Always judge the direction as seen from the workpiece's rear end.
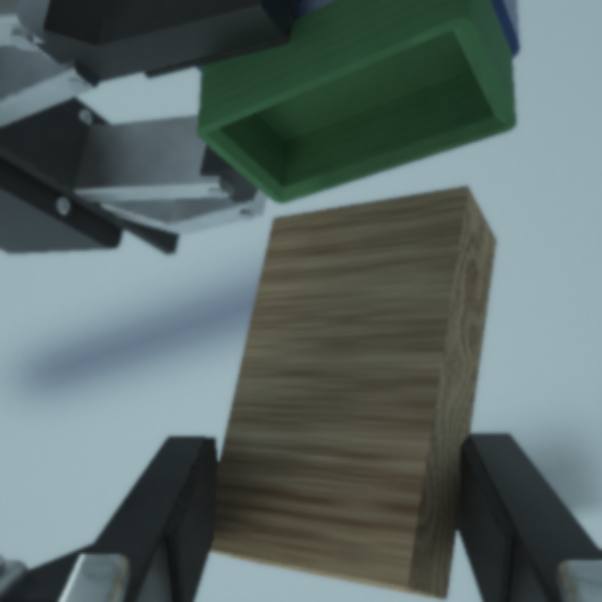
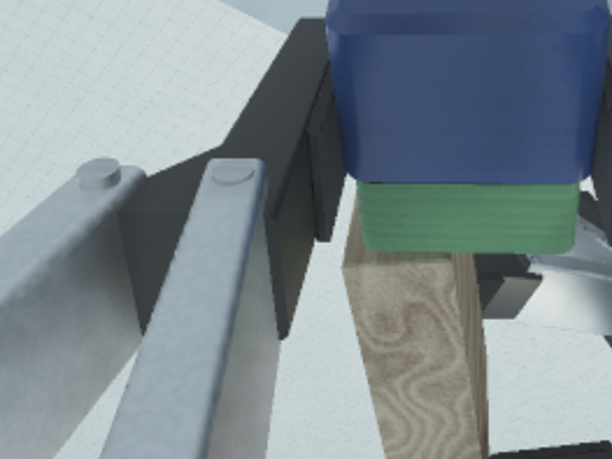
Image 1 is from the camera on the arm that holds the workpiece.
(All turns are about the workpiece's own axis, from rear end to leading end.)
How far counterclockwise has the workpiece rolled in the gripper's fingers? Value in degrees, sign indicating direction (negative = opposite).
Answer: 27
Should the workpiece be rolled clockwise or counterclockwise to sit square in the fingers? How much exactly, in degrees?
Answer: Clockwise, 27 degrees
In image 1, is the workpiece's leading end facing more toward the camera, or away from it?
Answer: Away
